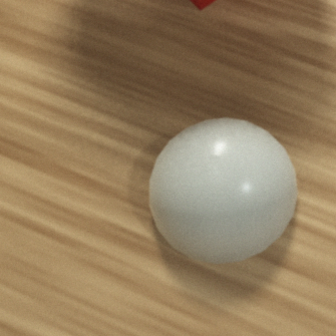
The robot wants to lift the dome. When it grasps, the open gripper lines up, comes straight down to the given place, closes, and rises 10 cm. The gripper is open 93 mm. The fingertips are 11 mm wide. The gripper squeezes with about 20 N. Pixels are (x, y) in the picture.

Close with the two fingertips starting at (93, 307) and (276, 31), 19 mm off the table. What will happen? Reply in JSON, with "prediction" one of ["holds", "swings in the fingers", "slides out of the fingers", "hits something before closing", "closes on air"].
{"prediction": "slides out of the fingers"}
